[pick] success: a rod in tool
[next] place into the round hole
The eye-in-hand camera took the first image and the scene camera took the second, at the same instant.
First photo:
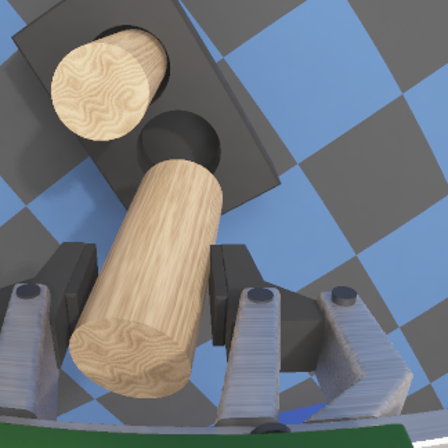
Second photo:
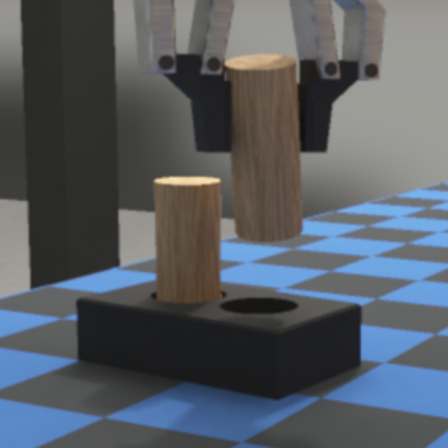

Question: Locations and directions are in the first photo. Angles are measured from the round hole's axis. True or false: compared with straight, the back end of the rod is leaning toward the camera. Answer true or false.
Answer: false
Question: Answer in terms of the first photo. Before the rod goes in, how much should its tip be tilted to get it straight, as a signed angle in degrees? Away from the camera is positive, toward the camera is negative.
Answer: +10°
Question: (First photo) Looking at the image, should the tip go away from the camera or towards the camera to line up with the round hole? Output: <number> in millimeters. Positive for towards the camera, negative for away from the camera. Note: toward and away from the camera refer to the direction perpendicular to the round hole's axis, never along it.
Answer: 4.2
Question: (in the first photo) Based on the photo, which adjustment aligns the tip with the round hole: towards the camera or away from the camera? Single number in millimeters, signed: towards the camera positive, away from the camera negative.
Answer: 4.2
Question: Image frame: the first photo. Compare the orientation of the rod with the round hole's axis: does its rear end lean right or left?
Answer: left
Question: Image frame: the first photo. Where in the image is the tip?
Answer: (180, 196)
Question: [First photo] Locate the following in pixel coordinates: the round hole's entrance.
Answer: (178, 151)
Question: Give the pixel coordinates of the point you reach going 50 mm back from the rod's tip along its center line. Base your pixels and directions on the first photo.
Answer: (137, 334)
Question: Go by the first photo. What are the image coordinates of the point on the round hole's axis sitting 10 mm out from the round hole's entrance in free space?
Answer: (176, 161)
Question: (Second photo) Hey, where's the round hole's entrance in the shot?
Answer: (259, 305)
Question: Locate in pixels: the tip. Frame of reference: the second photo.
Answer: (269, 230)
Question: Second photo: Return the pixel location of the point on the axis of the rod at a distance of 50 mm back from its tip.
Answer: (261, 83)
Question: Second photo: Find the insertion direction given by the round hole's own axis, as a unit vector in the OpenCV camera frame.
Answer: [-0.01, 0.99, 0.17]
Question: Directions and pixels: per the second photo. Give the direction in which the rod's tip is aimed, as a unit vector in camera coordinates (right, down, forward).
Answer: [0.02, 0.93, 0.36]
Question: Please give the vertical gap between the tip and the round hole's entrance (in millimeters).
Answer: 26.7 mm
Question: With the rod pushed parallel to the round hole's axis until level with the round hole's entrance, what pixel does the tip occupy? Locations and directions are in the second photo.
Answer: (269, 307)
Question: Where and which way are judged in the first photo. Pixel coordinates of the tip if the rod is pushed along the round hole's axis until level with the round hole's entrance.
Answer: (184, 165)
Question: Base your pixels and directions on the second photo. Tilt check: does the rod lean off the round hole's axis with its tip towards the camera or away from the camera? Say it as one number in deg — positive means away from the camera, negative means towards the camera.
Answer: 11
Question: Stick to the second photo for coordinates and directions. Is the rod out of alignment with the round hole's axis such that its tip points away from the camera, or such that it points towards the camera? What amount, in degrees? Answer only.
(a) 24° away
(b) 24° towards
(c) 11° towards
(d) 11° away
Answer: d
